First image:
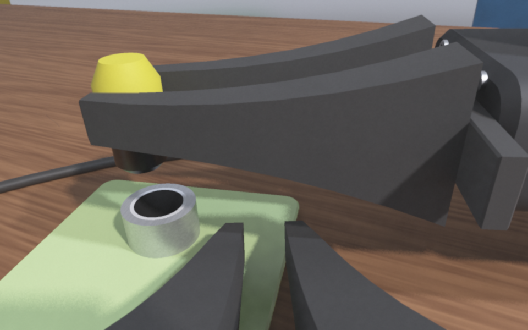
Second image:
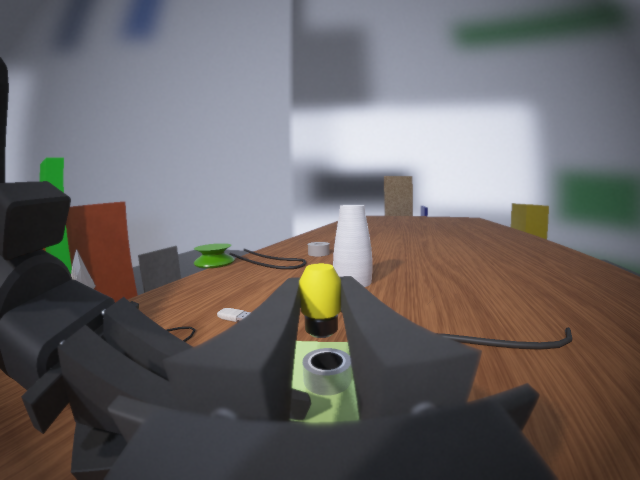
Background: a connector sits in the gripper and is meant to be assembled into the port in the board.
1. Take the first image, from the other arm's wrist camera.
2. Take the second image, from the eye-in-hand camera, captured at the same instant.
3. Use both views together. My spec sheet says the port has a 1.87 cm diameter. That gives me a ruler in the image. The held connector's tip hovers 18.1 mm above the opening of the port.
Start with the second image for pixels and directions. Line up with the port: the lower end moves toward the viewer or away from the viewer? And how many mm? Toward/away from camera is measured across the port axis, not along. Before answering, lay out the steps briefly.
The second image: lower end at (321,332), port at (326,360)
The first image: lower end at (143,164), port at (158,202)
Let g be the gap along the axis, d the offset away from the second image's camera, and s the offset to the right in the second image
s ≈ -2.5 mm
In the second image it looks 15.9 mm out along the axis: 0.82 g + 0.57 d + 0.01 s = 15.9
In the first image it looks -2.8 mm across the axis (right is positive): -0.9 d + 0.44 s = -2.8
Solving: g = 18.1 mm, d = 1.9 mm
Answer: 1.9 mm toward
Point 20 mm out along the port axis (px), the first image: (150,156)
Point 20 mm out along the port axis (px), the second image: (326,331)
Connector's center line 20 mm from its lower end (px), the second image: (320,299)
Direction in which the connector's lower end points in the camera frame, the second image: [0.03, 0.99, 0.16]
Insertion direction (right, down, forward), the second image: [0.03, 0.99, 0.16]
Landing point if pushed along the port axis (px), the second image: (322,359)
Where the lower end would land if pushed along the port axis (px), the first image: (151,206)
